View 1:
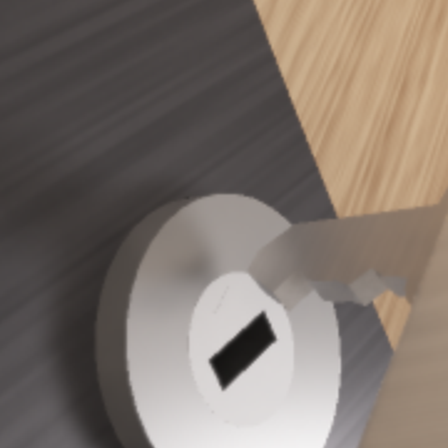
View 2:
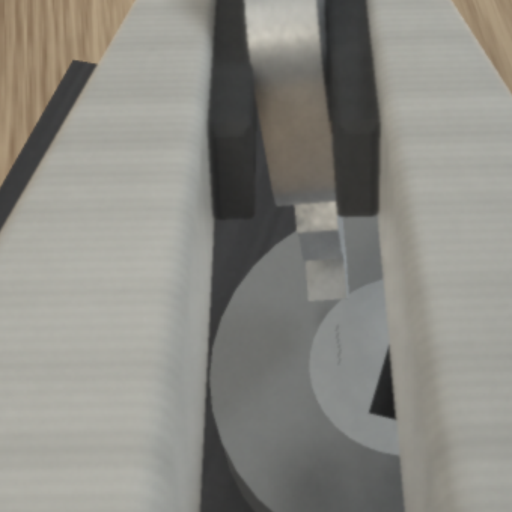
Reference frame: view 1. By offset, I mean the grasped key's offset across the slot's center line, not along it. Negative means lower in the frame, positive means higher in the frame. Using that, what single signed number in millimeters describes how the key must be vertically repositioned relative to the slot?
-7.3 mm
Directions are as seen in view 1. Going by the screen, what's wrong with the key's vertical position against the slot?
It's high
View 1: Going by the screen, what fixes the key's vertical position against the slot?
Bring it lower
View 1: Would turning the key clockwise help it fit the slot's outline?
Yes.
